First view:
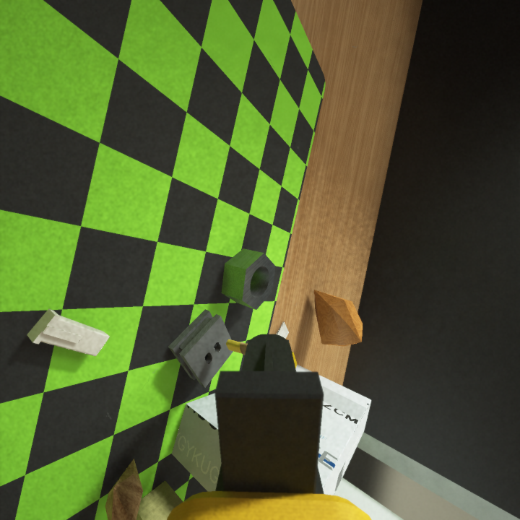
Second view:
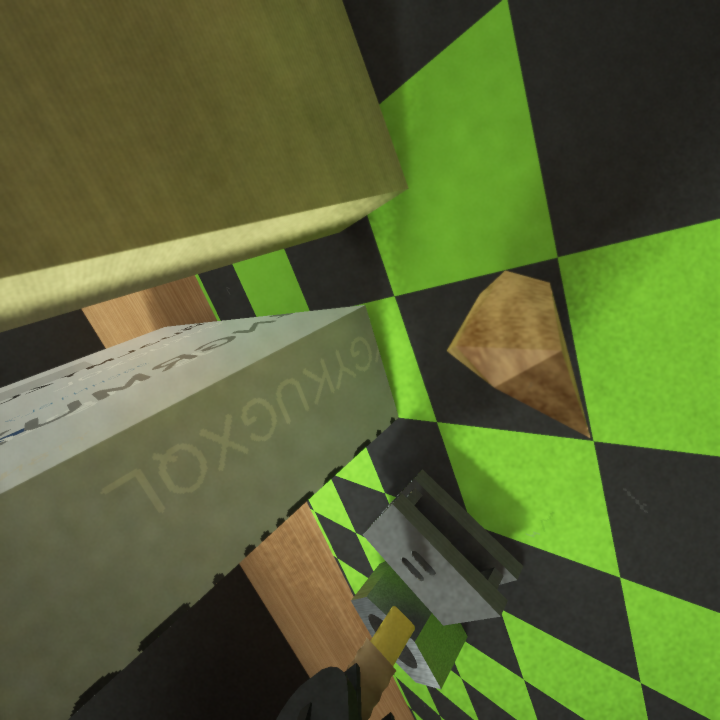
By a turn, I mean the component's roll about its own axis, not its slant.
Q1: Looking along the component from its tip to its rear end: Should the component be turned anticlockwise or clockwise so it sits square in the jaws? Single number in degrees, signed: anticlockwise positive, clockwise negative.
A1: +21
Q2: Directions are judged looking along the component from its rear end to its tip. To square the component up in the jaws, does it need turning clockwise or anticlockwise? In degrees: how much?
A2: Clockwise, 21°
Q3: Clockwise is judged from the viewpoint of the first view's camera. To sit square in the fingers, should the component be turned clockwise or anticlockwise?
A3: Clockwise
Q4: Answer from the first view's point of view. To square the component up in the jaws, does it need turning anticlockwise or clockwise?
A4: Clockwise
